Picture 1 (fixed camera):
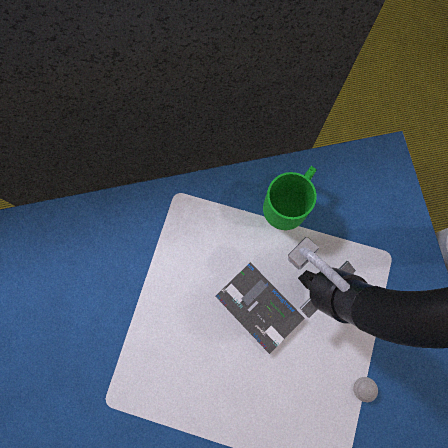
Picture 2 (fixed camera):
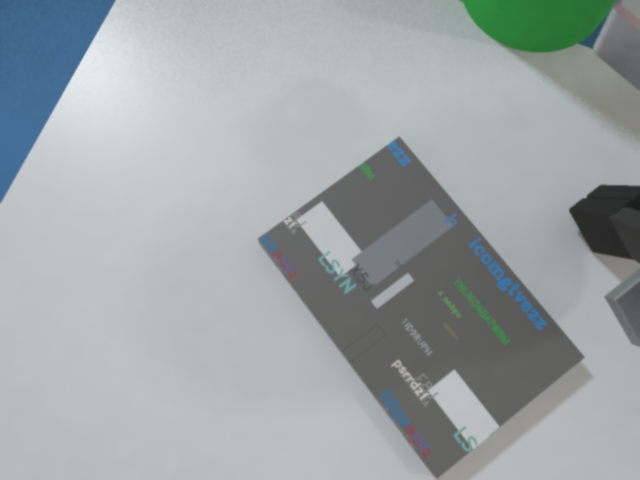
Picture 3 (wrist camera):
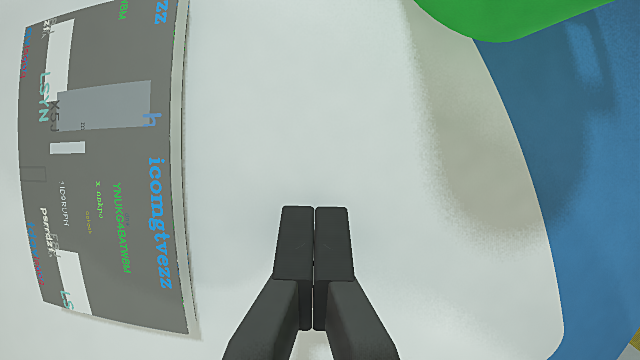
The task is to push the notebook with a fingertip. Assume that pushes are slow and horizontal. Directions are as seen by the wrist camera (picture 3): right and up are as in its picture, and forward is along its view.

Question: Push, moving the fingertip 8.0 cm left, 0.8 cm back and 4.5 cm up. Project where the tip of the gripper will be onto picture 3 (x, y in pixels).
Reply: (109, 114)

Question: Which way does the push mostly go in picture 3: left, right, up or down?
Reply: left

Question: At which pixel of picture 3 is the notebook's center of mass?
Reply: (88, 168)

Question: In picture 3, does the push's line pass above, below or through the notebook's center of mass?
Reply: Above it

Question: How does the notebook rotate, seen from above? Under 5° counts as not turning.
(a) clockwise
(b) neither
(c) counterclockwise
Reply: c

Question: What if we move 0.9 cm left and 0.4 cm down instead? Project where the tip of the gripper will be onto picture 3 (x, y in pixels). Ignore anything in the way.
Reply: (289, 246)
